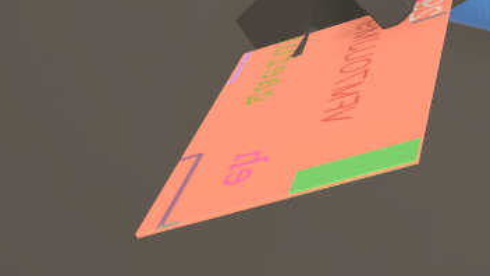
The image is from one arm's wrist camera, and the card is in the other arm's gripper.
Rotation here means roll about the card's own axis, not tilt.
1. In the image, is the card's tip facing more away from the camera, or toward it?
Toward
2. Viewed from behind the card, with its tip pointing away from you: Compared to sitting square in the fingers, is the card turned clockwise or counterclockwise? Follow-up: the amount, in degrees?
26 deg counterclockwise
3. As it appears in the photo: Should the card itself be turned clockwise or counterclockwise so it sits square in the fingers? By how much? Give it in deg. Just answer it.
26 deg counterclockwise
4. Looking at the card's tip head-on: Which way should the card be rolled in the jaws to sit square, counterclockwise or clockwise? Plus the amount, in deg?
26 deg counterclockwise
